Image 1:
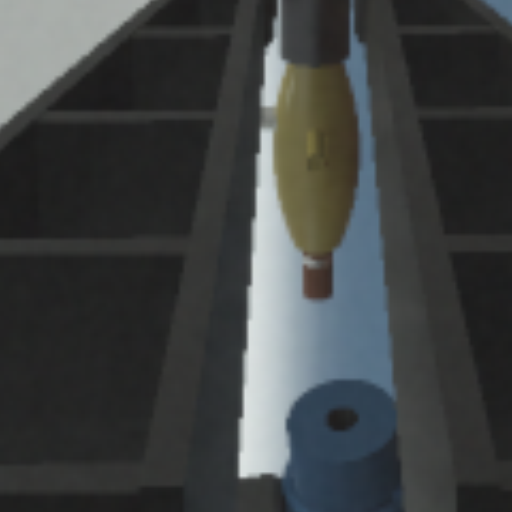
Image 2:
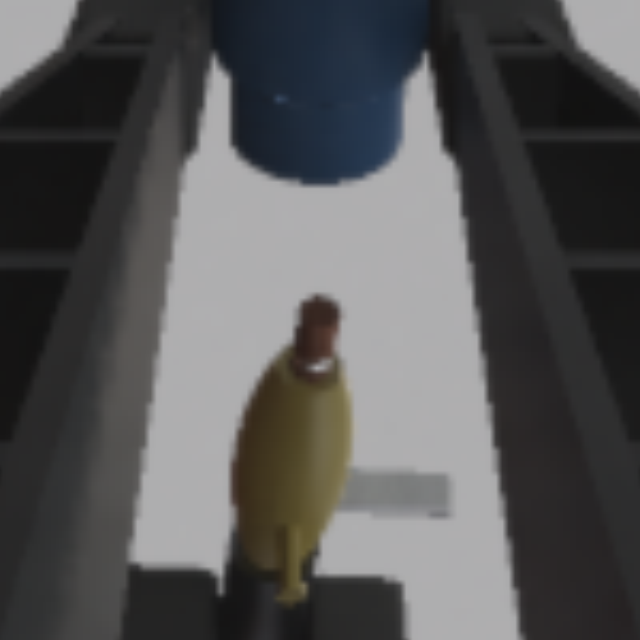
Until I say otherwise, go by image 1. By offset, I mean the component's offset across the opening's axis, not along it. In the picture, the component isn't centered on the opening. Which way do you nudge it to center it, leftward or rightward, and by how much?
Rightward, 0.9 mm
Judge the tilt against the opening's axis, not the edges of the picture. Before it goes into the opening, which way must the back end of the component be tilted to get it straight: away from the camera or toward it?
The back end must be tilted 7.2° toward the camera.
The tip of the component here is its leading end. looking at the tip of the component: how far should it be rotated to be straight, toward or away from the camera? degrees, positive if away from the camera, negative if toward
+7.2°
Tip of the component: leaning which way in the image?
Left
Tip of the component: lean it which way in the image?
Right
